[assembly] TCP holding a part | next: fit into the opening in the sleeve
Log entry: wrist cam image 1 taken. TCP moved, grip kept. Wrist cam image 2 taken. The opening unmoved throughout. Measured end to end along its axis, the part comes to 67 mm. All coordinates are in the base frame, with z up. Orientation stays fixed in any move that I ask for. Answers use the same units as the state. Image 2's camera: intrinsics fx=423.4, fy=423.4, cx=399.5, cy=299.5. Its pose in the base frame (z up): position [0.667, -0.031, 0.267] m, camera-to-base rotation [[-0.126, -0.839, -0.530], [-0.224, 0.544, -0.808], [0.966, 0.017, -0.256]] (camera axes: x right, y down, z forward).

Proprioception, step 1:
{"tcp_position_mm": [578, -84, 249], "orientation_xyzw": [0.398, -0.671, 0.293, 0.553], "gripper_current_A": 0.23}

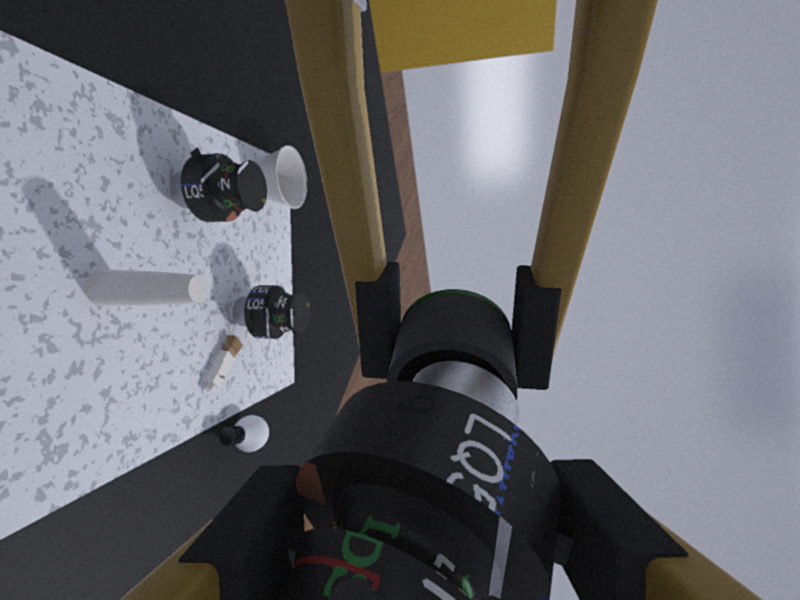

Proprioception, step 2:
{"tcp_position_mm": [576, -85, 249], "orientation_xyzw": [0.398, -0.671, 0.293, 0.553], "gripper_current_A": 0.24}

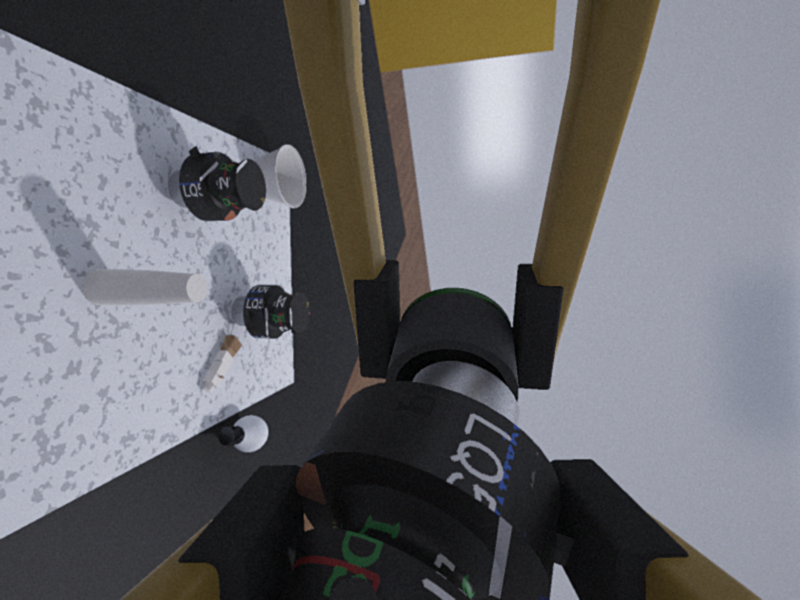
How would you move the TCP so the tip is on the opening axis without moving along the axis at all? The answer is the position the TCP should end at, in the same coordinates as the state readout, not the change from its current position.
[576, -85, 245]
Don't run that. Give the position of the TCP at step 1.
[578, -84, 249]
